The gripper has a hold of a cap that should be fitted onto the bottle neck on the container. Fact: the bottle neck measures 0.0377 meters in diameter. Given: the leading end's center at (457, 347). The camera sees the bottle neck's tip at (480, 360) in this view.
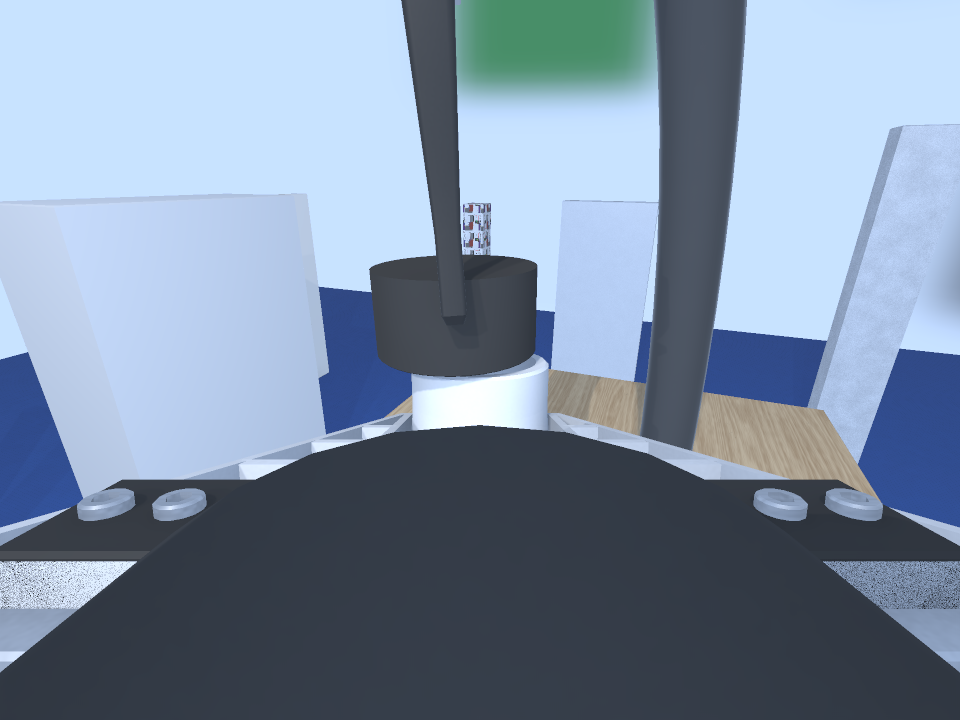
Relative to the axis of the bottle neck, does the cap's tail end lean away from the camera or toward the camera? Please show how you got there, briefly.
If it were straight, the cap would be seen about 79° from end-on
It's seen about 71° from end-on
Its tail end leans 79 - 71 = 8° toward the camera, so its leading end points away from the camera
Answer: toward
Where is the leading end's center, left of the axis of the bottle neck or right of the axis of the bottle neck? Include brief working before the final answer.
Leading end at (457, 347), bottle neck at (480, 360)
Gap along the axis ≈ 3.7 mm
Pushed straight on, it lands at (457, 360)
Its miss has a component of 22.8 px left
Scale that way ≈ 3.62 px/mm
Offset = 22.8 / 3.62 = 6.3 mm
Answer: left
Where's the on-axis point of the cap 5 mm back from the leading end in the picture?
(456, 330)
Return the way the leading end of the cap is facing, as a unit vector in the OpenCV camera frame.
[0.02, 0.94, 0.34]
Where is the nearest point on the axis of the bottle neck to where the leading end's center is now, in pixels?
(480, 347)
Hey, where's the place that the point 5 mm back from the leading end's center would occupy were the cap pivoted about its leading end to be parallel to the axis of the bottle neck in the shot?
(456, 329)
